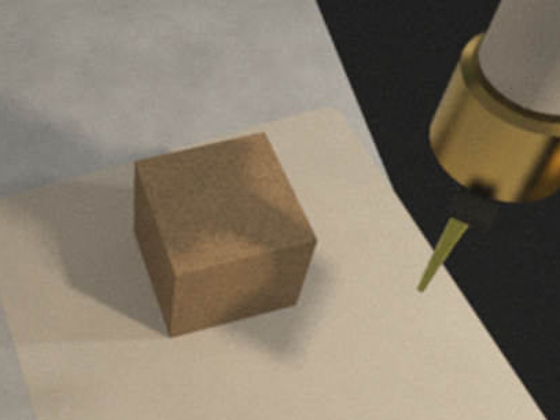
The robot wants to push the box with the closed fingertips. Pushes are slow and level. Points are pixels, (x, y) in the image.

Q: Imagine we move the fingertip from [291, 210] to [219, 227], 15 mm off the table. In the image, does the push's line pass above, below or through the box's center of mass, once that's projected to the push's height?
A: Above it

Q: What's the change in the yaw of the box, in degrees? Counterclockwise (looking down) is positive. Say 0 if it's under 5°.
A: 18
